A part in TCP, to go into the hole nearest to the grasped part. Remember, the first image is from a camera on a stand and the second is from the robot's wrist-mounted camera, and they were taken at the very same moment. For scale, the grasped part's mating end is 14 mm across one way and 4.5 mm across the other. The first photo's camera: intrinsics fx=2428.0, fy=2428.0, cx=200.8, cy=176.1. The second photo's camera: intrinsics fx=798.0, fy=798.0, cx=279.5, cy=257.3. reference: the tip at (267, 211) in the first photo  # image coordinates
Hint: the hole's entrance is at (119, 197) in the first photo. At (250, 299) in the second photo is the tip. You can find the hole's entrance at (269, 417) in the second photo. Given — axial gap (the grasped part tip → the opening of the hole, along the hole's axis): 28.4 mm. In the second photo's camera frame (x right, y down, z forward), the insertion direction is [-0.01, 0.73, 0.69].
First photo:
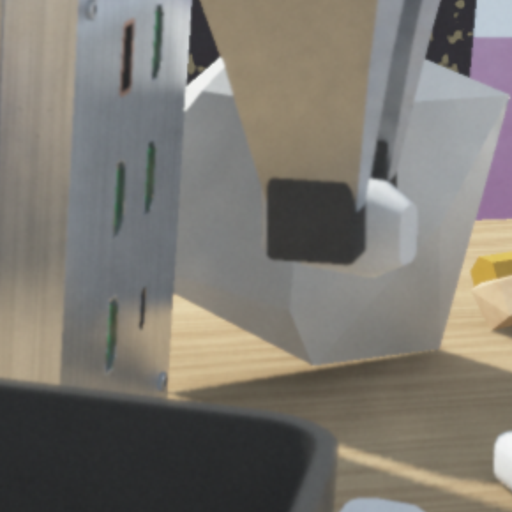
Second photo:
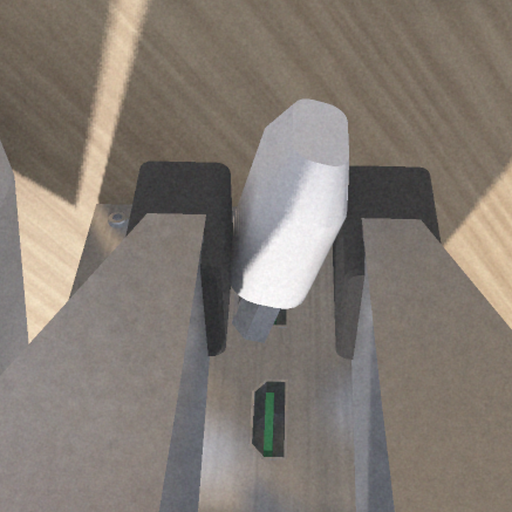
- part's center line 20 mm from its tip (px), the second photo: (293, 196)
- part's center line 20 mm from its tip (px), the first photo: (360, 226)
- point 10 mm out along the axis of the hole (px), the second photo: (269, 379)
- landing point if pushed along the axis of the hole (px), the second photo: (252, 421)
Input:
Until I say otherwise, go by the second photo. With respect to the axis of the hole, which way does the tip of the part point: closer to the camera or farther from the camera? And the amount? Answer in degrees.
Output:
4 degrees farther
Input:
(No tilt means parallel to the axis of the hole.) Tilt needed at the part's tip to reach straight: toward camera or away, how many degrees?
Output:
Toward, 4°
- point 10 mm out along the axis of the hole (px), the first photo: (169, 205)
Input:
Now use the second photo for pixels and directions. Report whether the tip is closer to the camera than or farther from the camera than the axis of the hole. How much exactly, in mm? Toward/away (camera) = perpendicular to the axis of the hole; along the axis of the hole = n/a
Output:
0.7 mm closer
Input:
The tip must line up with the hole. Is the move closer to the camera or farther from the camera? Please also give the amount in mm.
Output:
0.7 mm farther
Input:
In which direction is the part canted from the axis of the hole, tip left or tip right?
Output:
left
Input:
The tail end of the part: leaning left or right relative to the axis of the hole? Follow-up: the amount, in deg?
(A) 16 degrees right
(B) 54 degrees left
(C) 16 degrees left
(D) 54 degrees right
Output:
A
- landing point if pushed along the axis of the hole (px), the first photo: (124, 190)
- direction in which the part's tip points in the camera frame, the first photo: [-0.83, -0.13, 0.54]
